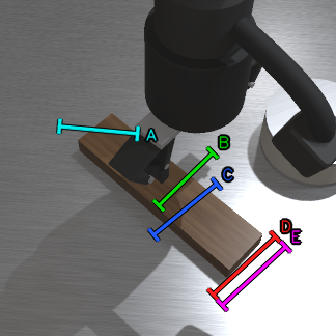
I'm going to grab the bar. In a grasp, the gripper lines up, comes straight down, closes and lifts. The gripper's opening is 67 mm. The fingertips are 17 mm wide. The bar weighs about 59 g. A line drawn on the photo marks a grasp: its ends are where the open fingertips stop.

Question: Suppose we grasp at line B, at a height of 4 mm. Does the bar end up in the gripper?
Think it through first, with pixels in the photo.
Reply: Open fingertips: (158, 205) and (212, 152)
Way in: a finger hits the bar at (166, 205).
Answer: No
